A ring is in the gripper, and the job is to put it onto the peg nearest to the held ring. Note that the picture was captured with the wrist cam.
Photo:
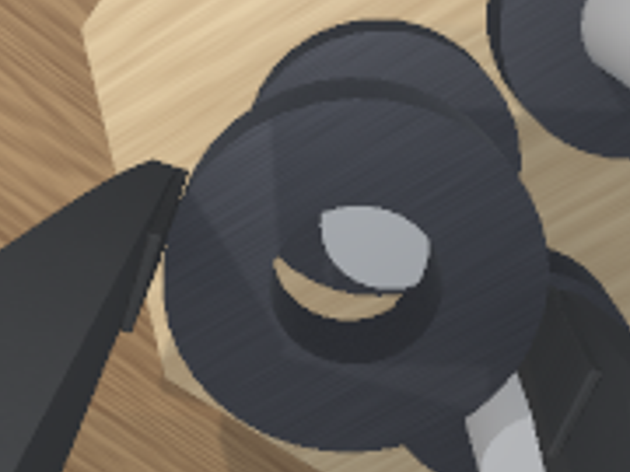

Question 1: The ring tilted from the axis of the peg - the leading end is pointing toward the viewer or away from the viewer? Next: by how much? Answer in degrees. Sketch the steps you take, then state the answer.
If it were straight, the ring would be seen about 25° from end-on
It's seen about 23° from end-on
Its rear end leans 25 - 23 = 2° toward the viewer, so its leading end points away from the viewer
Final answer: 2° away

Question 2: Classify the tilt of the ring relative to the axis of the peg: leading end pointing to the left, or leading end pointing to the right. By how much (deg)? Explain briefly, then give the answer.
Leading end at (350, 249)
10 mm back along its center line: (354, 274)
If it were straight, that would be at (353, 275)
The difference has a component of 1.6 px to the right
At about 6.33 px/mm, that's 1.6 / 6.33 = 0.3 mm
Its rear end leans asin(0.3 / 10) = 2° that way, so its leading end points to the left
Final answer: 2° left

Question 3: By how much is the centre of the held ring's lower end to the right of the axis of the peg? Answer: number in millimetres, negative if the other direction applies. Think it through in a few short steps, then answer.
Leading end at (350, 249), peg at (392, 224)
Gap along the axis ≈ 9.1 mm
Pushed straight on, it lands at (348, 227)
Its miss has a component of 43.9 px to the left
Scale that way ≈ 5.6 px/mm
Offset = 43.9 / 5.6 = 7.8 mm
Final answer: -7.8
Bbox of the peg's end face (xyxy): [321, 157, 463, 288]
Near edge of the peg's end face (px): (382, 158)
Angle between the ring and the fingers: 3°
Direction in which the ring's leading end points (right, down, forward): [-0.04, -0.30, 0.95]
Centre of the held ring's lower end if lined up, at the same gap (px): (397, 245)
